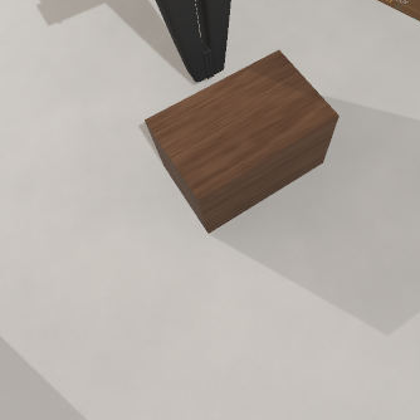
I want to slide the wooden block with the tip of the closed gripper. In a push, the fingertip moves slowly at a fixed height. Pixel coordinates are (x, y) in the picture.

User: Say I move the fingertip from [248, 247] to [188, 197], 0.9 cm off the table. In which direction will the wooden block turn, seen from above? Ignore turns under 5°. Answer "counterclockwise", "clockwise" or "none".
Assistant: clockwise
